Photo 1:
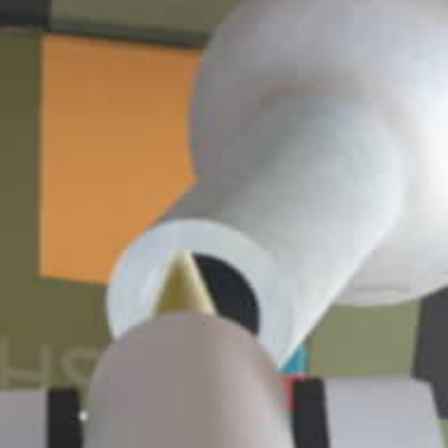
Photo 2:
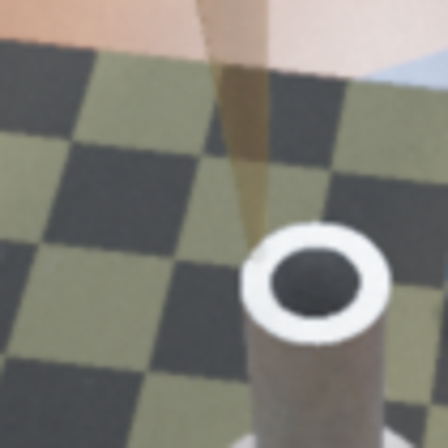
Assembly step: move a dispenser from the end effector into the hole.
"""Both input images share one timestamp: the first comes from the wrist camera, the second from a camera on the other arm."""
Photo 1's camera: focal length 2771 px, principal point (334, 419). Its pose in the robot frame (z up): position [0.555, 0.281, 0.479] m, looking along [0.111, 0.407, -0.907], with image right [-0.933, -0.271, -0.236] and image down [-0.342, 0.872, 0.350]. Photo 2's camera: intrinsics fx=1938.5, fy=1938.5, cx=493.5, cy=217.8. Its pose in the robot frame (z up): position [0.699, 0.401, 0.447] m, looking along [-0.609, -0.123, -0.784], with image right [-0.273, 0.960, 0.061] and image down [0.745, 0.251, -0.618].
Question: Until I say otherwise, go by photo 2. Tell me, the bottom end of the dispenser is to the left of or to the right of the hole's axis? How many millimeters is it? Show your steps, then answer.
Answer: Tip at (258, 259), hole at (315, 282)
Gap along the axis ≈ 3.9 mm
Pushed straight in, it lands at (259, 282)
Its miss has a component of 55.6 px left
Scale that way ≈ 10.03 px/mm
Offset = 55.6 / 10.03 = 5.5 mm
Answer: left, 5.5 mm
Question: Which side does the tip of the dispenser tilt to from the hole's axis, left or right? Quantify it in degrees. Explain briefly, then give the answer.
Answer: Tip at (258, 259)
20 mm back along its center line: (240, 84)
If it were straight, that would be at (250, 126)
The difference has a component of 9.7 px left
At about 11.0 px/mm, that's 9.7 / 11.0 = 0.9 mm
Its back end leans asin(0.9 / 20) = 3° that way, so its tip points right
Answer: right, 3°
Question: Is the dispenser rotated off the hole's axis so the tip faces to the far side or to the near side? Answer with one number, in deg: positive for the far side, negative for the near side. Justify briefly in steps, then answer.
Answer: If it were straight, the dispenser would be seen about 37° from end-on
It's seen about 55° from end-on
Its back end leans 55 - 37 = 18° to the far side, so its tip points to the near side
Answer: -18
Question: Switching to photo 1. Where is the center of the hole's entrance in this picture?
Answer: (200, 313)
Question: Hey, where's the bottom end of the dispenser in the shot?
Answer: (180, 257)
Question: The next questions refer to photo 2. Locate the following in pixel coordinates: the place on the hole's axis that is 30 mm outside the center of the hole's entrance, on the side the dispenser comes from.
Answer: (311, 81)
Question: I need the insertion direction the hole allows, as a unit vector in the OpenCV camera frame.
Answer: [-0.06, 0.62, 0.78]
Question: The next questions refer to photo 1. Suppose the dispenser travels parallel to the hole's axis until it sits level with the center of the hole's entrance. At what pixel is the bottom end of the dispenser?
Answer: (195, 242)
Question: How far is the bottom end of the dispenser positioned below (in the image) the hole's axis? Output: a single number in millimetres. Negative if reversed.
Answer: -5.5
